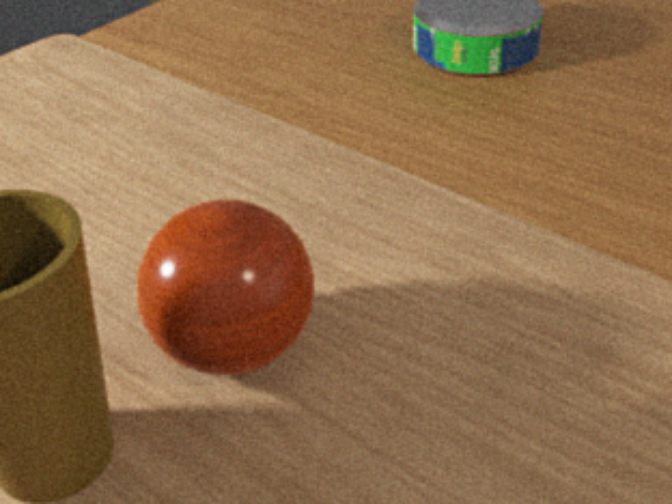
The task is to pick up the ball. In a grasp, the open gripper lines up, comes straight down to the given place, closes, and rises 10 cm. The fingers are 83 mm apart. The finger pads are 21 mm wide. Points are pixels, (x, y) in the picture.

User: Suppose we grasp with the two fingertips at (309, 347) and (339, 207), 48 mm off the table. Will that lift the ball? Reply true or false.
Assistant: false
